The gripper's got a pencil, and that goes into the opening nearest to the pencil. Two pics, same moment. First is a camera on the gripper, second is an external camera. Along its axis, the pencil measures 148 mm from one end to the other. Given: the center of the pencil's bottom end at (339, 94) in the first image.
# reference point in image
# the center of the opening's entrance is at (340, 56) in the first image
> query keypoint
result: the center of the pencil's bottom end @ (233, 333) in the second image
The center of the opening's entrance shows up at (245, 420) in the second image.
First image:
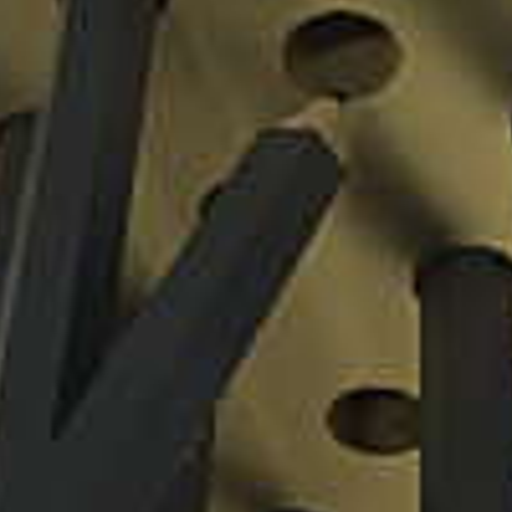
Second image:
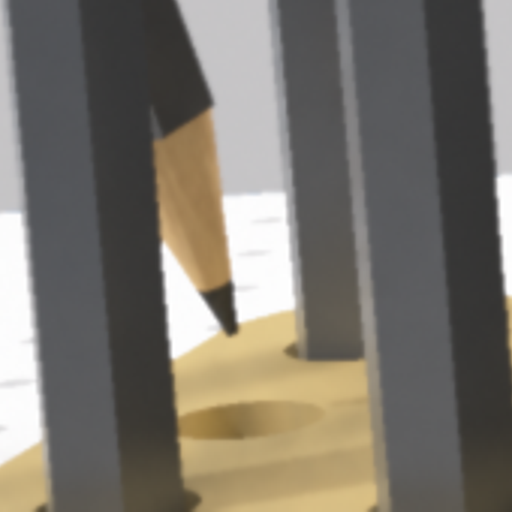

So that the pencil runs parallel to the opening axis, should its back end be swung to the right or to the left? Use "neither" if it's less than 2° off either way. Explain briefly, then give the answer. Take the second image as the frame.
Leading end at (233, 333)
10 mm back along its center line: (187, 210)
If it were straight, that would be at (221, 195)
The difference has a component of 35.1 px to the left
At about 14.16 px/mm, that's 35.1 / 14.16 = 2.5 mm
Its back end leans asin(2.5 / 10) = 14° that way, so its leading end points to the right
Answer: Right
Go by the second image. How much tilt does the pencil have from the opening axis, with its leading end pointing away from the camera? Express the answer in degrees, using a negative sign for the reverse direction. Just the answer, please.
+12
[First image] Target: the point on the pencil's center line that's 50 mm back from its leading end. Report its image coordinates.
(187, 345)
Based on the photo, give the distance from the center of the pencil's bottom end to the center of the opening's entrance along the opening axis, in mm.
6.3 mm
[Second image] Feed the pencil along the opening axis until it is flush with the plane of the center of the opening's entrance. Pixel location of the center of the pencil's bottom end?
(240, 420)
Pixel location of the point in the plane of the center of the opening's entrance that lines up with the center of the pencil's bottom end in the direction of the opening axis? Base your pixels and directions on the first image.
(341, 53)
